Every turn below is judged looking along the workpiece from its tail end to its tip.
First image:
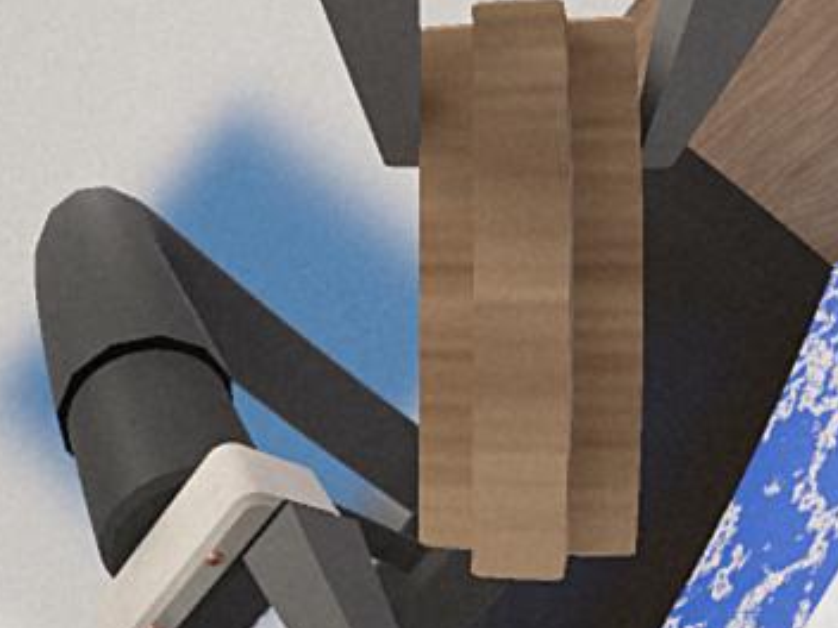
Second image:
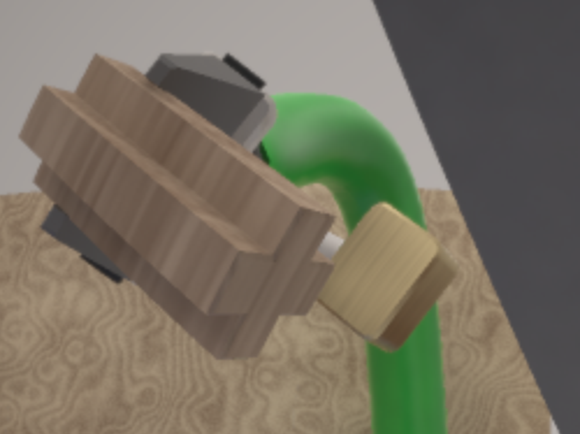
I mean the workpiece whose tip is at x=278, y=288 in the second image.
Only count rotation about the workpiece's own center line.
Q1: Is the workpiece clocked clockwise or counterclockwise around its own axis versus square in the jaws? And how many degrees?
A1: clockwise, 13°
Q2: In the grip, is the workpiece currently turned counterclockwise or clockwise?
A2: clockwise
